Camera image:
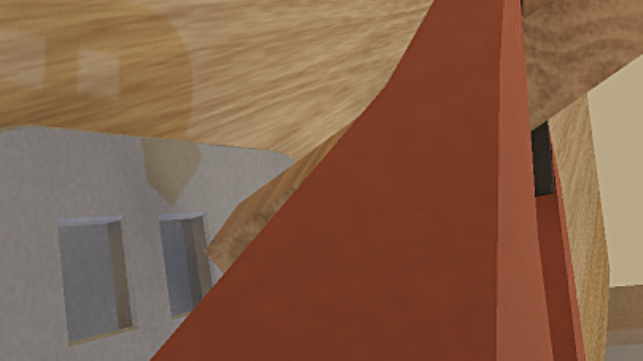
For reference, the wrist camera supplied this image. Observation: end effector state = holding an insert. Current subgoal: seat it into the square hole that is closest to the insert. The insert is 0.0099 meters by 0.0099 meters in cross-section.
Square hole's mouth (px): [190, 261]
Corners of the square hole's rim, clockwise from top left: [160, 217], [205, 214], [218, 304], [173, 315]
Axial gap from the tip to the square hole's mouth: 8 mm
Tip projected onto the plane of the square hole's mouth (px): [184, 277]
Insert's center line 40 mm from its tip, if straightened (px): [583, 167]
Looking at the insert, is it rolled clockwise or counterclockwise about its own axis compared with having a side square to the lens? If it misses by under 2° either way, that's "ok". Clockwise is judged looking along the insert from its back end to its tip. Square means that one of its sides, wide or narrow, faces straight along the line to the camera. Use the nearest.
Counterclockwise
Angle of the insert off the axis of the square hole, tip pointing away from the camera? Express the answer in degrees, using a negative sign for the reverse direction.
12
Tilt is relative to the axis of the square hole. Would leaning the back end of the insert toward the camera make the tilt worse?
Yes
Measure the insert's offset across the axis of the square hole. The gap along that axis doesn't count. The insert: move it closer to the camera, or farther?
Farther
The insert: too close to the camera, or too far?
Too close
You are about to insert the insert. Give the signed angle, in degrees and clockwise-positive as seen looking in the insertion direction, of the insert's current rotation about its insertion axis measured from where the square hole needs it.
-28°
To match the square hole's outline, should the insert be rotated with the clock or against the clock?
with
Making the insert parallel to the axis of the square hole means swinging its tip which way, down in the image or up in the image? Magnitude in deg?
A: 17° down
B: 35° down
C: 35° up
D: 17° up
D
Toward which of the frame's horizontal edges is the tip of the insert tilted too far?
Toward the bottom edge
